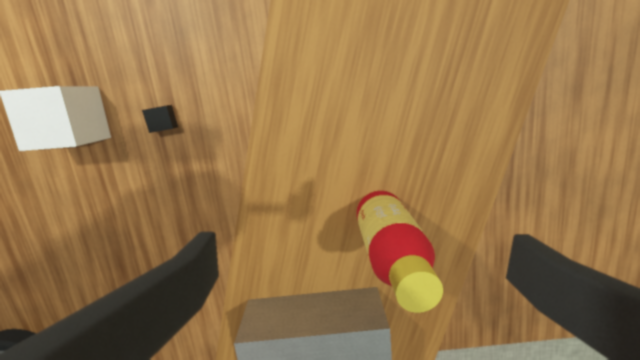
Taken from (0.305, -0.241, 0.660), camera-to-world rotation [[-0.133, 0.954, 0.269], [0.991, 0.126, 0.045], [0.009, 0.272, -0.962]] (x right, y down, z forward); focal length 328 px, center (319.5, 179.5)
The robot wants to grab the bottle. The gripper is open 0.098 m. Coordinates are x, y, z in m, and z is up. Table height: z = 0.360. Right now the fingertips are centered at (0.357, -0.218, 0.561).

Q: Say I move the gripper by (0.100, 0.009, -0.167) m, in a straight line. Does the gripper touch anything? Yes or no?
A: Yes
